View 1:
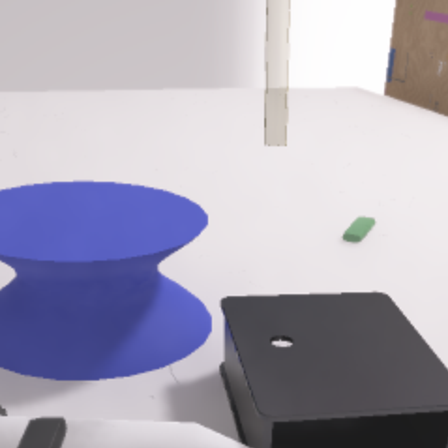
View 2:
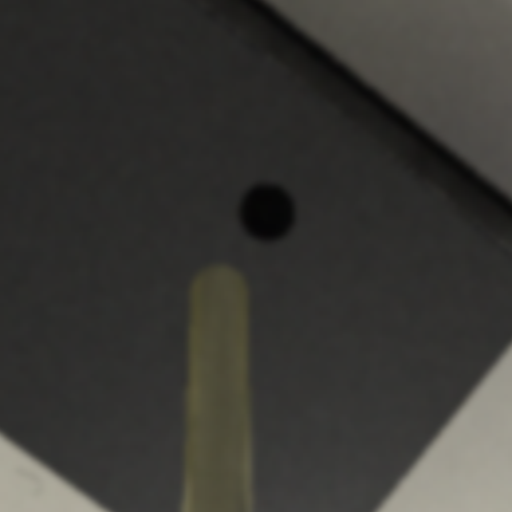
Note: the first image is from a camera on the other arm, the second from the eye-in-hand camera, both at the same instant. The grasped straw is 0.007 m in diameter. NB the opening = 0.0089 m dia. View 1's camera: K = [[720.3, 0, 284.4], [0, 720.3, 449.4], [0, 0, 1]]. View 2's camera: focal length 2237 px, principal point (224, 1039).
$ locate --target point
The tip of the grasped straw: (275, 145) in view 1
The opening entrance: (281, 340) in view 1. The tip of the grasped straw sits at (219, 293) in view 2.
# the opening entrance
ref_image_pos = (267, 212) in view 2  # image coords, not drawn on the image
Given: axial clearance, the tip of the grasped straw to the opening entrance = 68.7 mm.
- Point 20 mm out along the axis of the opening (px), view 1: (285, 289)
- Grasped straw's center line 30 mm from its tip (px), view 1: (277, 33)
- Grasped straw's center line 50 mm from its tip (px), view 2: (217, 469)
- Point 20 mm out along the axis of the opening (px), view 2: (252, 247)
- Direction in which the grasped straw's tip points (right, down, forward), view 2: [0.00, -0.64, 0.77]
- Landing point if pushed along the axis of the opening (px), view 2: (277, 162)
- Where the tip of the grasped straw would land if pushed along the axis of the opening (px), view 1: (265, 345)
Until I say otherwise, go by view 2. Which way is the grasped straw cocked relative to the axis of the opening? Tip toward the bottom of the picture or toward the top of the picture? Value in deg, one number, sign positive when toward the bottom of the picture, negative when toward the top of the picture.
-5
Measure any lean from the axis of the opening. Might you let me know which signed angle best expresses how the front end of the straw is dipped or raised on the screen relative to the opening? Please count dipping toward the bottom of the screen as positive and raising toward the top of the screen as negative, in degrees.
-5°
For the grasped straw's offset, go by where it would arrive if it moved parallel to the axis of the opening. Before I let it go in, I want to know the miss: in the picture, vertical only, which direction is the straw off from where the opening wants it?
Up
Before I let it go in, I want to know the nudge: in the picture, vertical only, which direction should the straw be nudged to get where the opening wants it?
Down
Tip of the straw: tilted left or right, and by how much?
Left by 7°
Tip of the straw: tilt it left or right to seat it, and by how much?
Right by 7°
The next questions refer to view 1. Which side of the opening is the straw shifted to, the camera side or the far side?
The camera side, 4.5 mm.
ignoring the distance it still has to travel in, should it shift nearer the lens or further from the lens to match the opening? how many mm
further from the lens, 4.5 mm
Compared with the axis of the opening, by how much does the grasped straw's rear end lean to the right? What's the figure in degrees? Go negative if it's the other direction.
-2
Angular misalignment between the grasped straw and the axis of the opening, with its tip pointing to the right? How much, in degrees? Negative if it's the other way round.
2
